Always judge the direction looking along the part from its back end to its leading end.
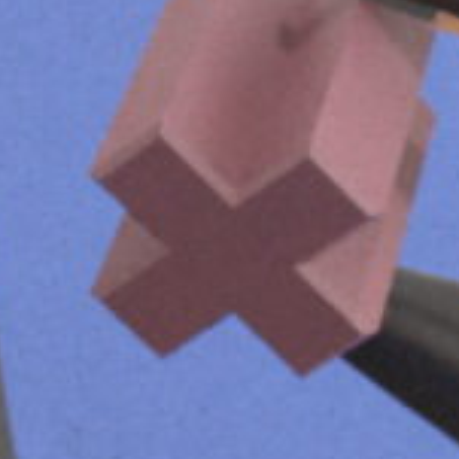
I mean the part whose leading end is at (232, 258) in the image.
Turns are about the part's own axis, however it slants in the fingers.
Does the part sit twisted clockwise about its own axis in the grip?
no
